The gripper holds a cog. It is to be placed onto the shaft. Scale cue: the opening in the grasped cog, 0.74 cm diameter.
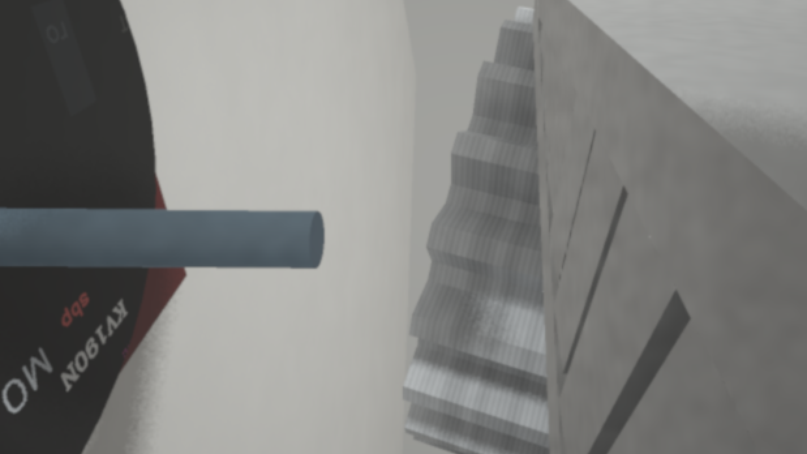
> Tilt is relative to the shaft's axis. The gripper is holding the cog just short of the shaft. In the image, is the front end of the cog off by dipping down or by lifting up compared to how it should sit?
up
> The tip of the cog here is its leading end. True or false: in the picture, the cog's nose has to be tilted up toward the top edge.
False
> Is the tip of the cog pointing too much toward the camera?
No
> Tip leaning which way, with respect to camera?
Away from the camera.
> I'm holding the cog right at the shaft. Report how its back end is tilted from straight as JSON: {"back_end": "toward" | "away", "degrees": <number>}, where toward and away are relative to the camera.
{"back_end": "toward", "degrees": 10}
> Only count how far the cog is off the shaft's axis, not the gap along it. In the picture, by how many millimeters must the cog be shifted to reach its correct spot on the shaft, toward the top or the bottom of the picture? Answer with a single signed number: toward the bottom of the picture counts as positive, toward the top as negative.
+2.2 mm
